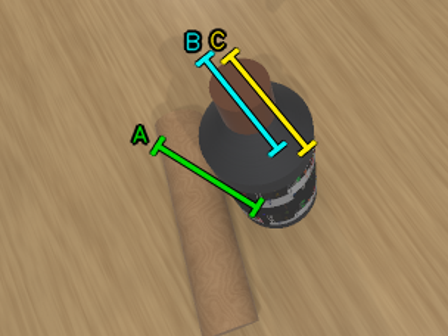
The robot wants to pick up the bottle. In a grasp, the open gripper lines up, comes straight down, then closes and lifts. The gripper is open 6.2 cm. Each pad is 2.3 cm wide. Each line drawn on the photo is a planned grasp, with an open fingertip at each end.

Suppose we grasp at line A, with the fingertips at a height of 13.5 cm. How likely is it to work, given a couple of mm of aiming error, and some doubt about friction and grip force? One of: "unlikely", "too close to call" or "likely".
unlikely
